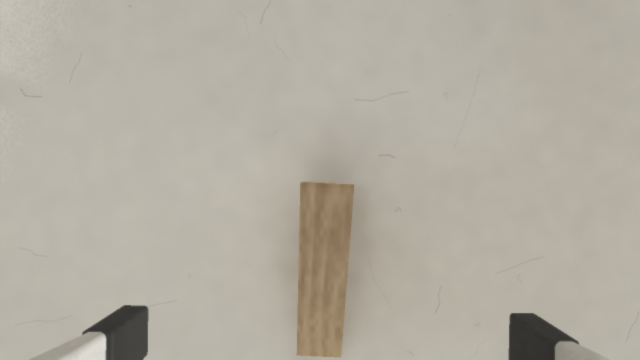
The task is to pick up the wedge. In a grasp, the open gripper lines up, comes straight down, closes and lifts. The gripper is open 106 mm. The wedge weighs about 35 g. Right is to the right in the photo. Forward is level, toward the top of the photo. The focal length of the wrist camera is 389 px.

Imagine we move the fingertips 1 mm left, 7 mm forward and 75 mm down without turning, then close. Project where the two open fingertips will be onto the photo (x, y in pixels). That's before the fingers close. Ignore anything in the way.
(215, 255) and (432, 259)

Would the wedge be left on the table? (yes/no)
yes
